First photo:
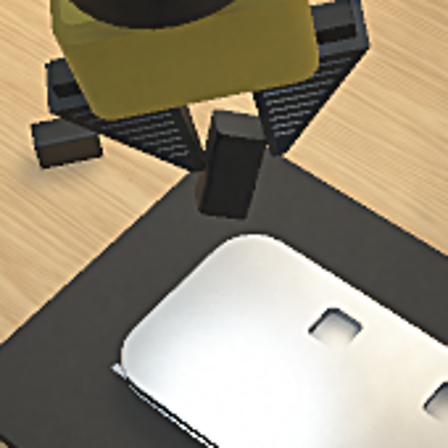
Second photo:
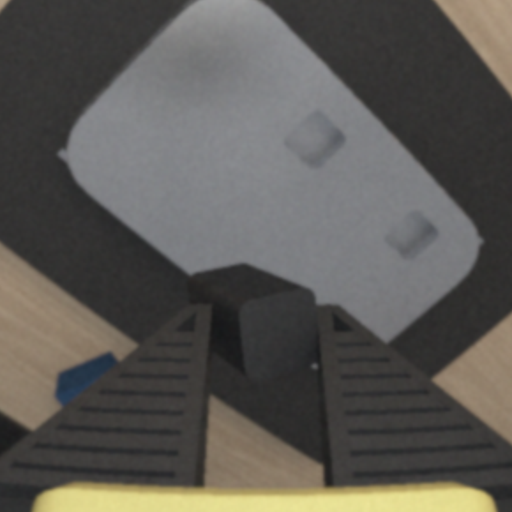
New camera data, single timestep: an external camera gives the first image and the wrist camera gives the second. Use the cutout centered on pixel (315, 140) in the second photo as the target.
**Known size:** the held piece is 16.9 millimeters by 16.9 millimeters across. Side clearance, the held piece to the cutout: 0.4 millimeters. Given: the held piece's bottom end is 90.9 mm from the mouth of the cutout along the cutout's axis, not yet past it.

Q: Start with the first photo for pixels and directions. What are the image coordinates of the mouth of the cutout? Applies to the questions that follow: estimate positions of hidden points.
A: [335, 329]
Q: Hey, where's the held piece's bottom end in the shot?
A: [220, 204]
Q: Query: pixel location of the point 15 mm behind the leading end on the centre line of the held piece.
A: [230, 165]
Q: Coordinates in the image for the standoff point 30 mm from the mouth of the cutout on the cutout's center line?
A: [335, 286]
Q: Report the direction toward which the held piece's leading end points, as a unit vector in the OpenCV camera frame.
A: [-0.26, 0.76, 0.60]
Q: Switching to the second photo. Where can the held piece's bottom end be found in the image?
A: [223, 302]
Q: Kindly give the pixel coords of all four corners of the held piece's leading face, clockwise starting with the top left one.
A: [185, 274], [252, 260], [259, 328], [194, 343]
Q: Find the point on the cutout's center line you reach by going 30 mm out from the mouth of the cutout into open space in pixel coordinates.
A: [333, 174]
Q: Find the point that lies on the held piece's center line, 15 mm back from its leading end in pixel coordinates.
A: [250, 317]
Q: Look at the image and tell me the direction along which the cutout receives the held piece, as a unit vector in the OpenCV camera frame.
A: [-0.13, -0.42, 0.90]
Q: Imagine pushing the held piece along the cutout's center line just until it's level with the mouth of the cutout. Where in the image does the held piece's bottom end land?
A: [203, 156]
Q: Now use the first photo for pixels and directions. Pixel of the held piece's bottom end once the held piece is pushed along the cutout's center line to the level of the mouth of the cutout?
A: [239, 348]
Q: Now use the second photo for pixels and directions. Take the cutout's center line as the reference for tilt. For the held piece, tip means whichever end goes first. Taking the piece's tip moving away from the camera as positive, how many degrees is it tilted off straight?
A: 13°
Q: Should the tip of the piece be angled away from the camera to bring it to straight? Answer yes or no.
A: no
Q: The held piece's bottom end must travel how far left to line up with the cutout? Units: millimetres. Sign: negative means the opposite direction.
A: -39
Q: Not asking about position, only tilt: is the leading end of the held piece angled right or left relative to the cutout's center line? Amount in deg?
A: 23 degrees left
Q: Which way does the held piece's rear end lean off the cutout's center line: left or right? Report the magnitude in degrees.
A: 23 degrees right
